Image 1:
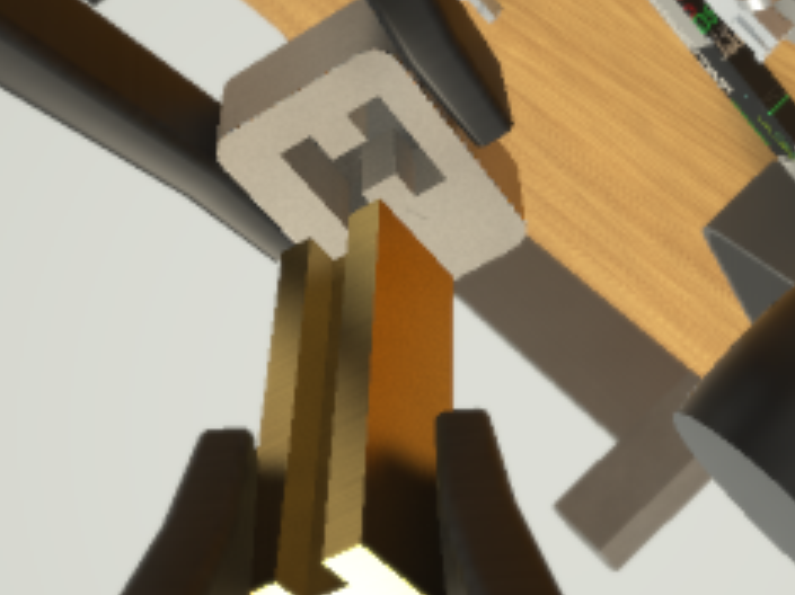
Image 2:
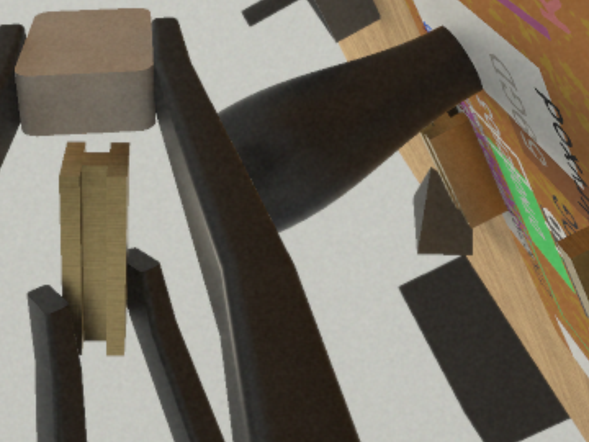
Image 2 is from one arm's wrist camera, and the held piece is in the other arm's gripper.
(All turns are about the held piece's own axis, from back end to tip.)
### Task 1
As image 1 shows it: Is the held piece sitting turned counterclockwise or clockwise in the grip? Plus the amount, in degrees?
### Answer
31.4 degrees counterclockwise
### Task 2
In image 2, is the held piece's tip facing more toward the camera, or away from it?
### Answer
Toward
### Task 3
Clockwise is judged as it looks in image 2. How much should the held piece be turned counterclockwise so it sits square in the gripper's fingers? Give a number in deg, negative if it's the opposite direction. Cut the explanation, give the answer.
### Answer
+31.4
